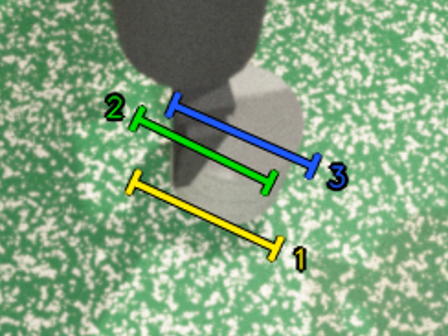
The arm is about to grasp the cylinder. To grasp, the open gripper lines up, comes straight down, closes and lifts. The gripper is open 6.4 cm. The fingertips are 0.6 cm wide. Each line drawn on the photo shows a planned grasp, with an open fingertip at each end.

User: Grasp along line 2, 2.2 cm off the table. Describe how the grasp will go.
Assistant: A finger hits the cylinder on the way in.
